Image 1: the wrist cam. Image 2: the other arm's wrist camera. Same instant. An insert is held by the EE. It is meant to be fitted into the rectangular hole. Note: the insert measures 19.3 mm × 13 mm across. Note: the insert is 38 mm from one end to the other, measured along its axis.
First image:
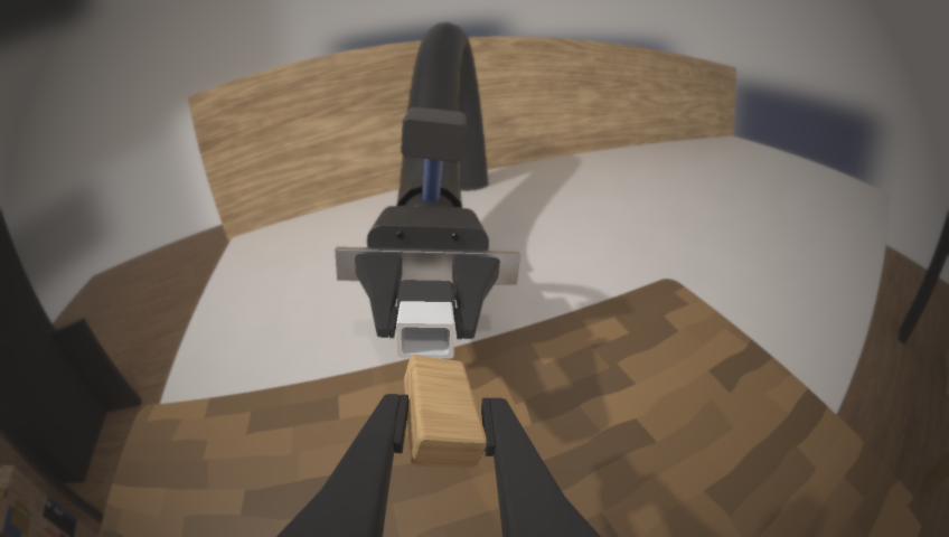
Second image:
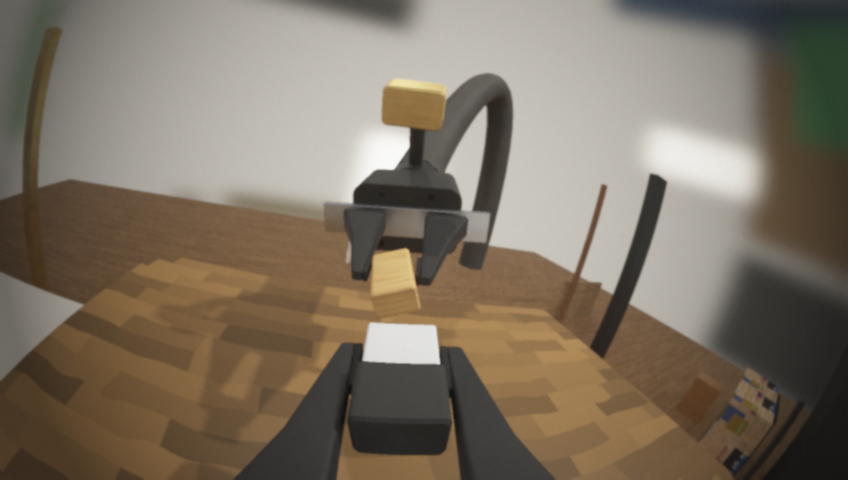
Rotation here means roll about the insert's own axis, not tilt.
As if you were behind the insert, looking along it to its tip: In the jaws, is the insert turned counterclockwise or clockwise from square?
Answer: clockwise
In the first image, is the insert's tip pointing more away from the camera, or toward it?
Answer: away
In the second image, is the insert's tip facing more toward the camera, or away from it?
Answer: toward
